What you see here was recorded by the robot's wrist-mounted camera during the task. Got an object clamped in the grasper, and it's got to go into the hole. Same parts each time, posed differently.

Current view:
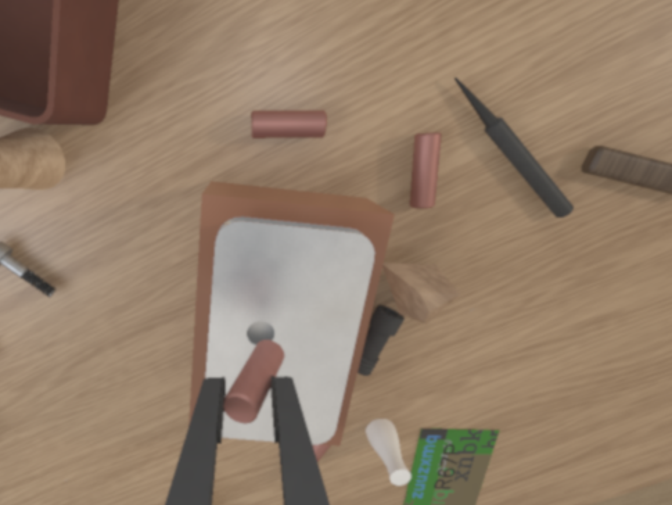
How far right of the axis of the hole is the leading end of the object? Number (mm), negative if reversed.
3.9
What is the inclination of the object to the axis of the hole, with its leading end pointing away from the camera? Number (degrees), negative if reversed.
-3
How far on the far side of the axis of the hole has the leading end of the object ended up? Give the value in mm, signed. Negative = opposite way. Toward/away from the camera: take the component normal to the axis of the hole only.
-4.3
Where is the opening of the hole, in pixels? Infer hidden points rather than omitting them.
(260,334)
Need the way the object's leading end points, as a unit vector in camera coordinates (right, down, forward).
[0.32, -0.43, 0.84]

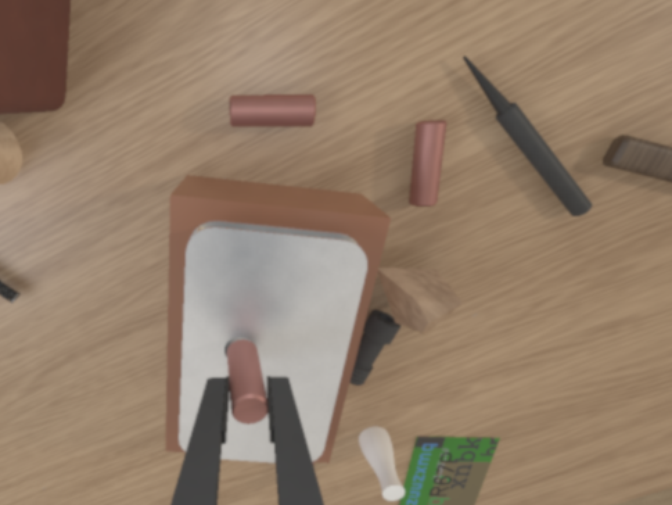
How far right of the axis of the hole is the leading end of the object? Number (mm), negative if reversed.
1.0
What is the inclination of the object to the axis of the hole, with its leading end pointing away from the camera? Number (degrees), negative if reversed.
0
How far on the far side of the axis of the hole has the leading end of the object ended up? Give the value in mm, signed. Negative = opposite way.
-1.7
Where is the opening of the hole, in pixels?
(239,350)
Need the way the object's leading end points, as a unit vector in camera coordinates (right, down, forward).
[-0.10, -0.44, 0.89]

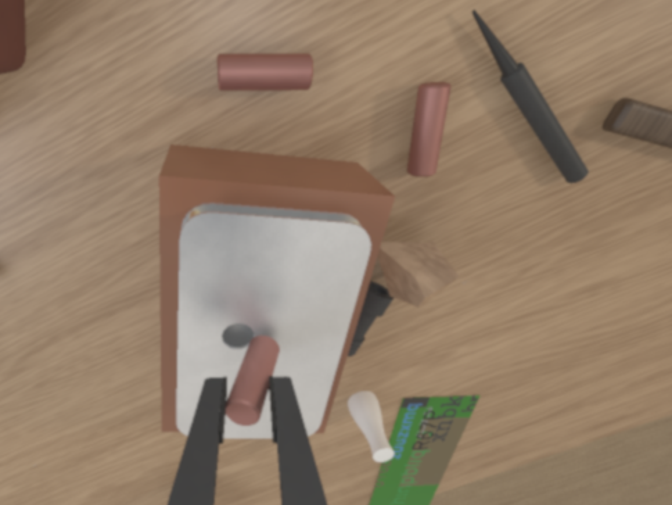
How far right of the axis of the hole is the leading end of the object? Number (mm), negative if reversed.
11.2
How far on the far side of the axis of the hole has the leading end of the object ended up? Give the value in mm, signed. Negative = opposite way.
5.0
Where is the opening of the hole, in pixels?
(238,336)
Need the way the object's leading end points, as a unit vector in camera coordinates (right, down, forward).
[0.24, -0.54, 0.81]

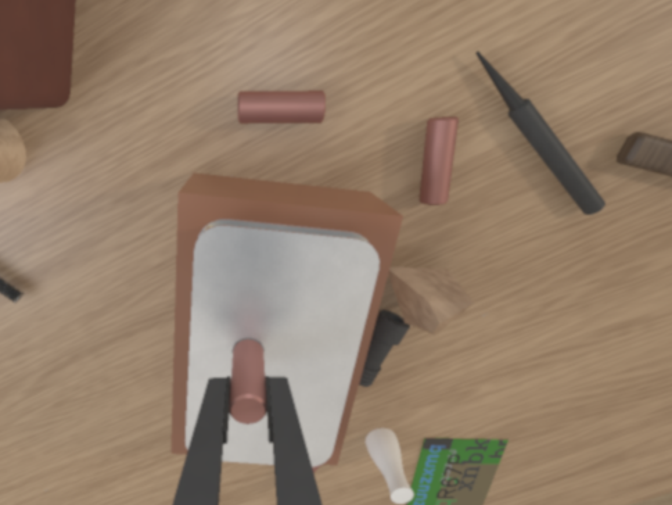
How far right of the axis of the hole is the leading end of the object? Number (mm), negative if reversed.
0.0
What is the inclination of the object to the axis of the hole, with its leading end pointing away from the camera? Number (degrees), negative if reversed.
0
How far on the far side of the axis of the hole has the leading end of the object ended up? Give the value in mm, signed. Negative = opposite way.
0.0
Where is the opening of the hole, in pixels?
(248,351)
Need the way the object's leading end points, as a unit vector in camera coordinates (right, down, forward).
[-0.01, -0.44, 0.90]

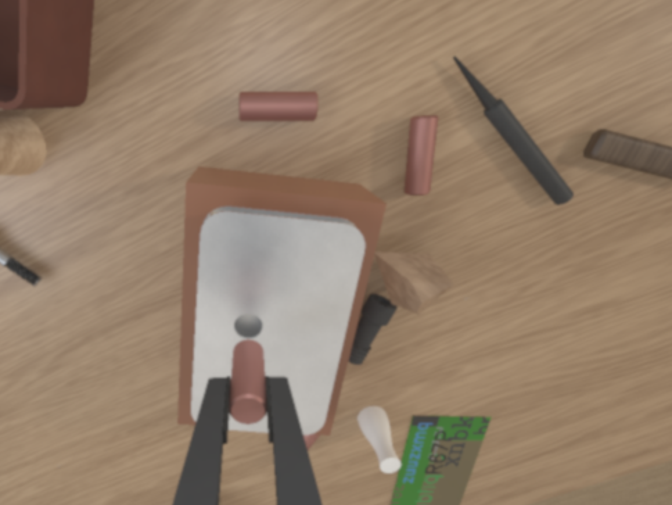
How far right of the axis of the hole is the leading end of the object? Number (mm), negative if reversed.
0.0
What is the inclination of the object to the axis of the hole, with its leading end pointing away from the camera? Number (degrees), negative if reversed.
0
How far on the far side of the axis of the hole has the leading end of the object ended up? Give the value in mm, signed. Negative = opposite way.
0.0
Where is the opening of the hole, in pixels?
(248,326)
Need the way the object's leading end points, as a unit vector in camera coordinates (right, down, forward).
[-0.01, -0.44, 0.90]

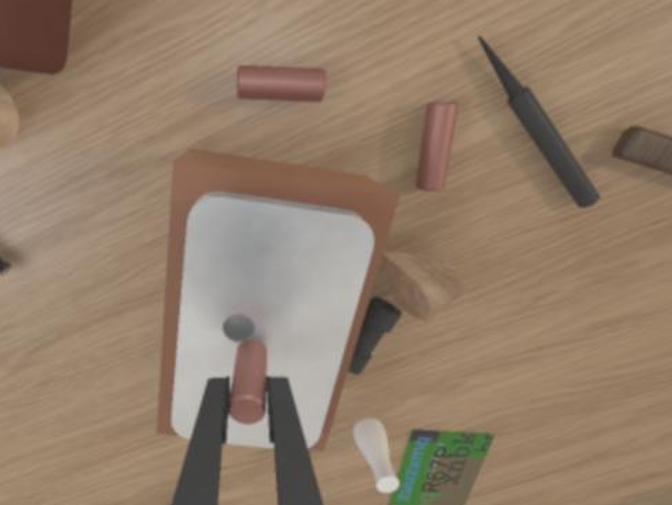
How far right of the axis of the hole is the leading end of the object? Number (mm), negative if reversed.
6.2
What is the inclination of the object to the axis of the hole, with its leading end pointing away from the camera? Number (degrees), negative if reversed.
-1
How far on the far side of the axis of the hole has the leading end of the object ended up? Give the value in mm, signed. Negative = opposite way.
9.9
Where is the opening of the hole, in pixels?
(238,328)
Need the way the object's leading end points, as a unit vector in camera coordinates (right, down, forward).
[0.05, -0.45, 0.89]

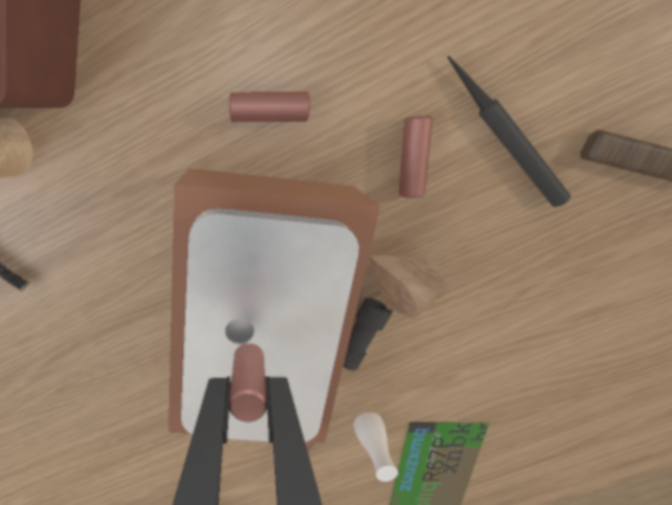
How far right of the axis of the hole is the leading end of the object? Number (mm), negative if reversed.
4.5
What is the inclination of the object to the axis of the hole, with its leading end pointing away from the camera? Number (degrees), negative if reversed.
5
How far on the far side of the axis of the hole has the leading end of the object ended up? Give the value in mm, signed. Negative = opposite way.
2.7
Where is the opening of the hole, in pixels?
(239,331)
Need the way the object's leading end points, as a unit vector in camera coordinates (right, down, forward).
[0.00, -0.35, 0.94]

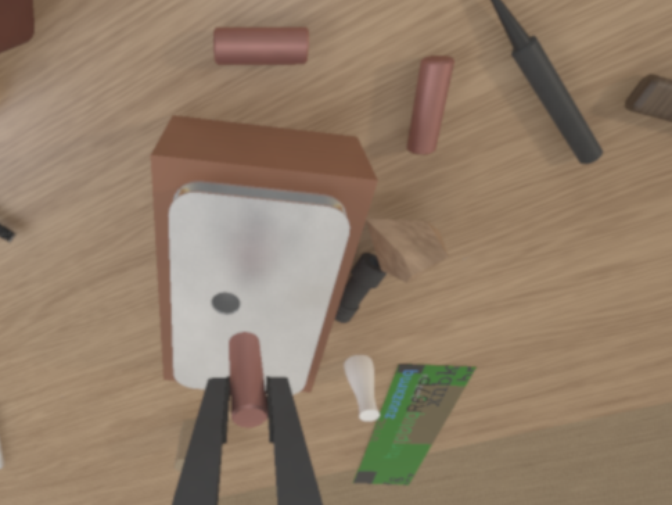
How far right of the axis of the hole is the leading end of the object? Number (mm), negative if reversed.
9.8
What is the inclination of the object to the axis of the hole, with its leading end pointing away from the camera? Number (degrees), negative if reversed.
2
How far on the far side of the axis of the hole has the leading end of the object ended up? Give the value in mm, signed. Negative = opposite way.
0.4
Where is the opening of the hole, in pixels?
(225,303)
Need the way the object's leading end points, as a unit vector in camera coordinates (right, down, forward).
[-0.07, -0.64, 0.77]
